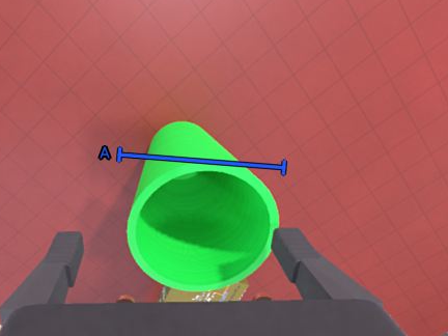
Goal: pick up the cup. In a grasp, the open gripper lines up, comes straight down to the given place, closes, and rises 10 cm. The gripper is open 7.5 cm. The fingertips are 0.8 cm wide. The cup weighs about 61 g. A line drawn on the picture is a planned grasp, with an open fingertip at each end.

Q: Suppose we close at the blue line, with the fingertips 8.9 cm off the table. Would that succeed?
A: No.
